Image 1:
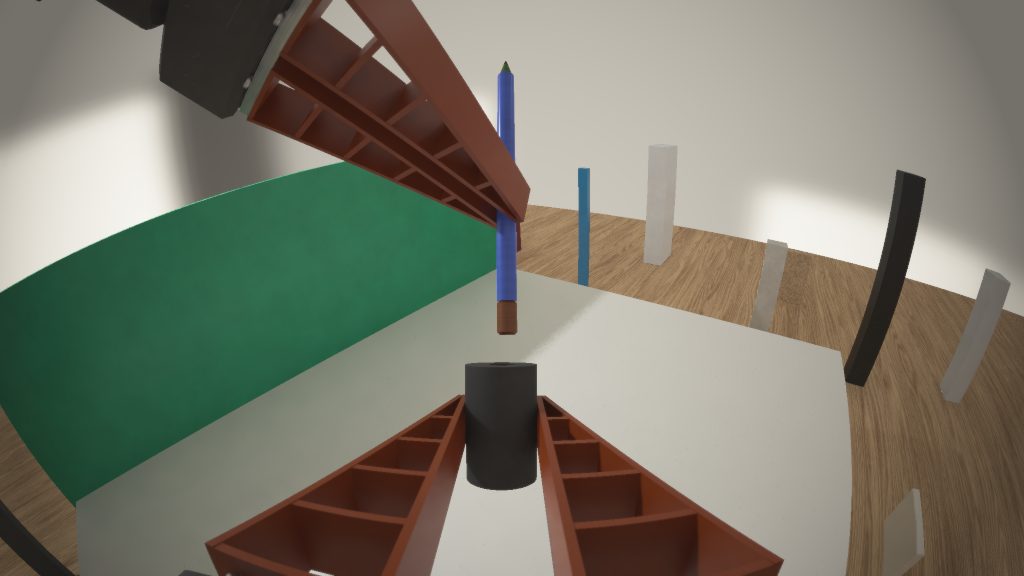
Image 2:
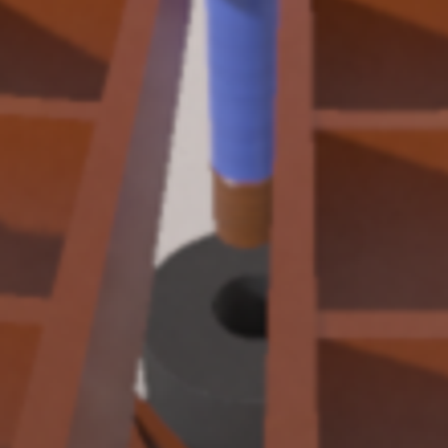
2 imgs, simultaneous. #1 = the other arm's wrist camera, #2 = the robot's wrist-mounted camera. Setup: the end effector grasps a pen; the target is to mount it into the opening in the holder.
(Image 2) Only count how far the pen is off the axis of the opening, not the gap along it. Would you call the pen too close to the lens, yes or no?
No
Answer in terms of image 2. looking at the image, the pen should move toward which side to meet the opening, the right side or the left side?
the right side
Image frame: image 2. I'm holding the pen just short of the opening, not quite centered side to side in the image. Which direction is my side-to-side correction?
Rightward.
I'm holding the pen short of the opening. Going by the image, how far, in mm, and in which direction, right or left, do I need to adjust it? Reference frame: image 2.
1 mm, right
